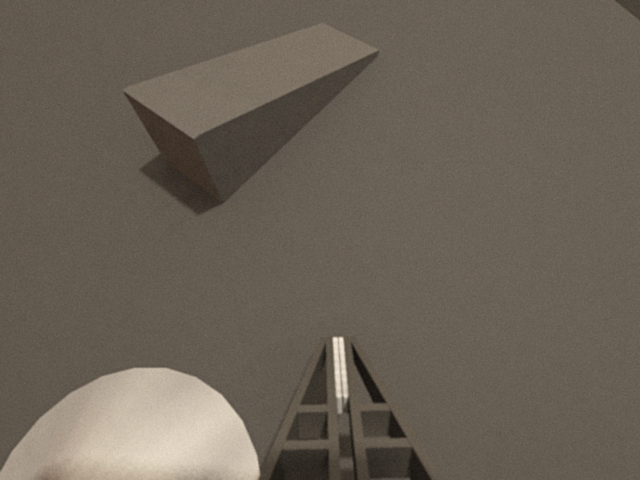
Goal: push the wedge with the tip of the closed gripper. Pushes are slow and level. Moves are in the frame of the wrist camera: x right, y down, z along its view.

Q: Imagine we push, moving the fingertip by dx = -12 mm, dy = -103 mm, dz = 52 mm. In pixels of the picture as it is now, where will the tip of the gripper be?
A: [303, 59]

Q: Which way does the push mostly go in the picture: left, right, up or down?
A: up

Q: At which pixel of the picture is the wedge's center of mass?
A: [252, 102]

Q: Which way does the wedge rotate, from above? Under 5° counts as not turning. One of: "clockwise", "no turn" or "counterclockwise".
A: counterclockwise

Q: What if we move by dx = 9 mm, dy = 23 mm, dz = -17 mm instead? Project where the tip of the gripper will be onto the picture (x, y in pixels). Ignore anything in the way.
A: [381, 465]

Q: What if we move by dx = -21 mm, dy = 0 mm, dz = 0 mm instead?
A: [262, 344]
